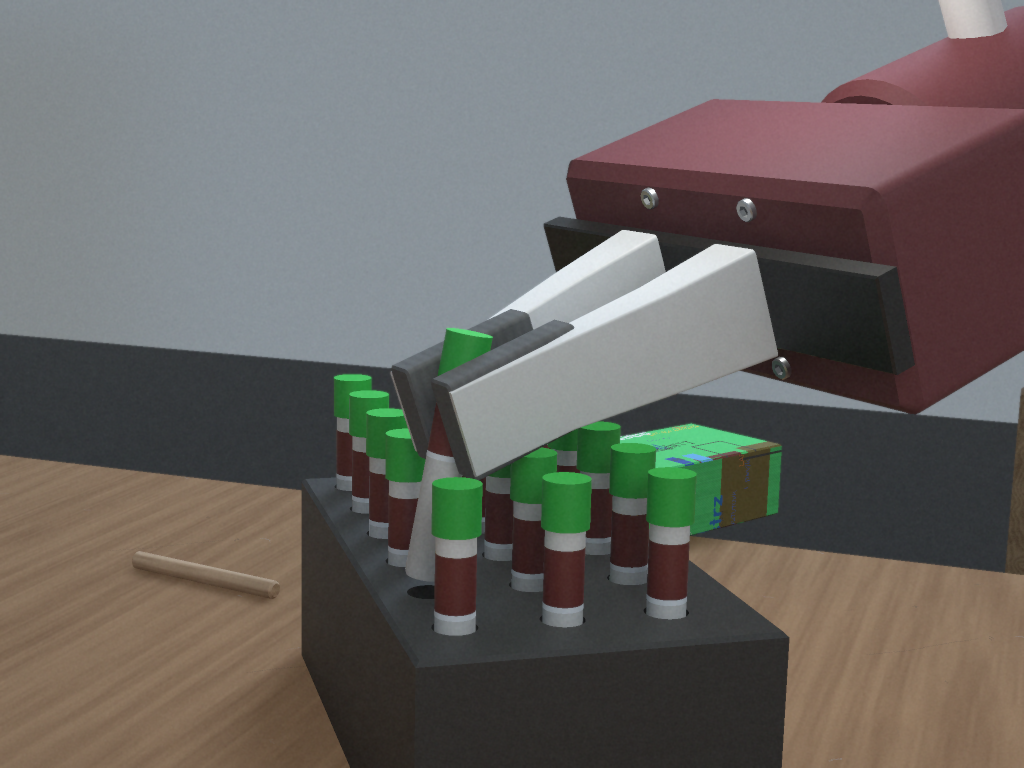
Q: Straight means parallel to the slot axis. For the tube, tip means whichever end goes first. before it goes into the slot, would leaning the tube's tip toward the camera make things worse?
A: yes

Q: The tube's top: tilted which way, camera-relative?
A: Away from the camera.

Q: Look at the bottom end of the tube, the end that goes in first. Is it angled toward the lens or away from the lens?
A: toward

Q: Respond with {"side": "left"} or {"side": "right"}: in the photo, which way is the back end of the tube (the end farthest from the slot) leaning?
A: {"side": "right"}

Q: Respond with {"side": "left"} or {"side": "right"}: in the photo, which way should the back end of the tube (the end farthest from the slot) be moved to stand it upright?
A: {"side": "left"}

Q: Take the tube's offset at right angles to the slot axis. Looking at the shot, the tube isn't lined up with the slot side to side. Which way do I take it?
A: Right

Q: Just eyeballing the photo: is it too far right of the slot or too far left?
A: It's too far left.

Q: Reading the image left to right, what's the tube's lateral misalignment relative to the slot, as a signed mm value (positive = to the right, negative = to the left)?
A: -1.2 mm
